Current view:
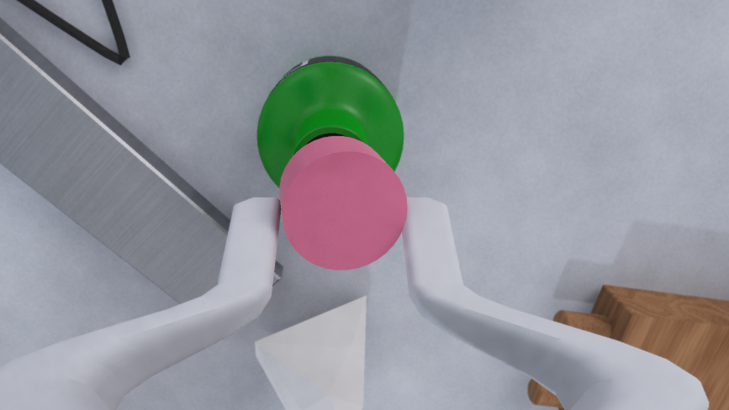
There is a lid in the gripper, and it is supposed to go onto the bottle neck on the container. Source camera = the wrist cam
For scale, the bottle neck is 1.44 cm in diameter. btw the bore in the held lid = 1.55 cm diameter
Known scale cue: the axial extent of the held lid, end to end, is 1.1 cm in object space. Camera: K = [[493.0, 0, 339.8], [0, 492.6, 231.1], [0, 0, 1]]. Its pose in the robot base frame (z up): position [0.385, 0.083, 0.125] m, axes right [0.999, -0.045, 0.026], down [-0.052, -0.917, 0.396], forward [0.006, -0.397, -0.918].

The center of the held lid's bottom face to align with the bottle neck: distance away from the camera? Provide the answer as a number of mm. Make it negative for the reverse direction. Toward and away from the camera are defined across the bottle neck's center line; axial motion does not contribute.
-4.0

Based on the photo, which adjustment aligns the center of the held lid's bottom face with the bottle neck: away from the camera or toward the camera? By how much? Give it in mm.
toward, 4.0 mm

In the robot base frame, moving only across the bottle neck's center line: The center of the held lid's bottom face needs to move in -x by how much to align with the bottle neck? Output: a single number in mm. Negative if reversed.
0.4

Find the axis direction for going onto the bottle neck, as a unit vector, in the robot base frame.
[0.00, 0.00, -1.00]

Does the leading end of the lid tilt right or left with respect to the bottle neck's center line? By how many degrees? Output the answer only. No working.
left, 7 deg

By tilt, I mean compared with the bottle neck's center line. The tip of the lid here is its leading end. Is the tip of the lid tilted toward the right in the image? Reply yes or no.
no

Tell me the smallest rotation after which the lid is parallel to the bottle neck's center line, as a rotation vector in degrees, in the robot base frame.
[0, -7, 0]

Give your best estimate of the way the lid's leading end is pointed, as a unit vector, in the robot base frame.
[-0.13, -0.01, -0.99]

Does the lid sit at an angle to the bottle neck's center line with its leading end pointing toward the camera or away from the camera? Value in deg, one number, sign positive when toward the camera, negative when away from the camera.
0

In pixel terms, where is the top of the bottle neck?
x=331, y=166

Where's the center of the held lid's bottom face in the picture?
x=335, y=191

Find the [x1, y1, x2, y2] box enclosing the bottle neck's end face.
[290, 125, 372, 205]

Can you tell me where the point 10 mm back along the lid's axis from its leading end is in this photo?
x=344, y=210

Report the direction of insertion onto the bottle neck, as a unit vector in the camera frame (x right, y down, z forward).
[-0.03, -0.40, 0.92]

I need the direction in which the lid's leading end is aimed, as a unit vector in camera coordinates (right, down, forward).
[-0.15, -0.38, 0.91]

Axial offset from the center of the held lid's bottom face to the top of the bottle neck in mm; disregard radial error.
1.4 mm

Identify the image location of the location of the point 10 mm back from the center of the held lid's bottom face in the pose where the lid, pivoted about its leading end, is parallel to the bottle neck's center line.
x=336, y=211

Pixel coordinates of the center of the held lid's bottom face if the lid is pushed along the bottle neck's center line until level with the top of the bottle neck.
x=335, y=188
